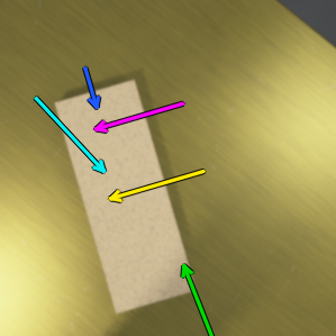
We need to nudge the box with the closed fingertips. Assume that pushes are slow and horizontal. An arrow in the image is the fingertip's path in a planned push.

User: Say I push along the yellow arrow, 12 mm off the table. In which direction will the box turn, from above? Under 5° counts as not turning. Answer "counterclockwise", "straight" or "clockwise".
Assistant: straight
